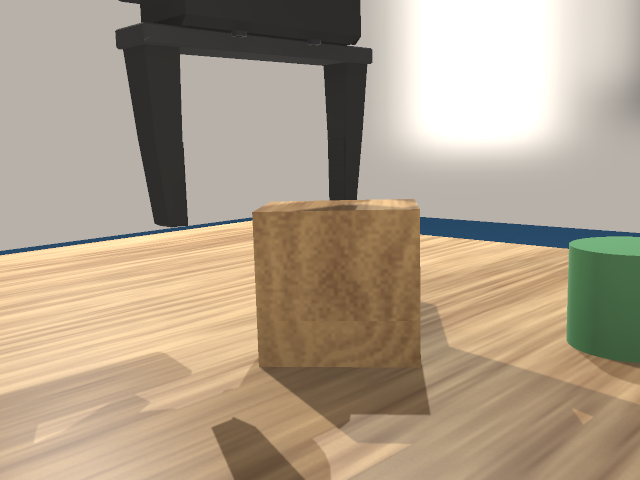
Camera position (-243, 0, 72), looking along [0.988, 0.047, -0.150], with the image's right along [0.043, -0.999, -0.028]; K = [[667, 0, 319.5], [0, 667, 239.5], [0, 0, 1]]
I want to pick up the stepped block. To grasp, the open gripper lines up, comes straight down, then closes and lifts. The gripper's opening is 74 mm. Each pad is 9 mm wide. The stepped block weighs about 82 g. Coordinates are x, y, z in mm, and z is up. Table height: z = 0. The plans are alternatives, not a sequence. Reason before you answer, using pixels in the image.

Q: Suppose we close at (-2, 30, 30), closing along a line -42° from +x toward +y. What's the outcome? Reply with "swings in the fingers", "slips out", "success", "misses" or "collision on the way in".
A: Open fingertips: (183, 272) and (337, 243)
Their height above the table: 30 mm
Way in: clear.
The fingers overlap it by 20 mm from their tips.
They meet a corner or a slope.
That's too steep for friction to hold.
Answer: slips out

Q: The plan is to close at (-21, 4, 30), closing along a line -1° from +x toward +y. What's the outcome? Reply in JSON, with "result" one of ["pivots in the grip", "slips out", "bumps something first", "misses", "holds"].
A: Open fingertips: (334, 288) and (341, 246)
Their height above the table: 30 mm
Way in: clear.
The fingers overlap it by 20 mm from their tips.
Width at the pads: 34 mm
Once gripped, the pads press on it head-on.
Weight: about 82 g
Center of mass: (343, 285), 15 mm horizontally from the middle of where it's gripped
The pads can hold that.
Answer: {"result": "holds"}

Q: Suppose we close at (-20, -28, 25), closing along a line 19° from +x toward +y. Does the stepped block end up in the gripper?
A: Open fingertips: (391, 260) and (492, 302)
Their height above the table: 25 mm
Way in: clear.
The fingers overlap it by 26 mm from their tips.
They only catch its edge, so the first finger pushes it aside.
Answer: No.
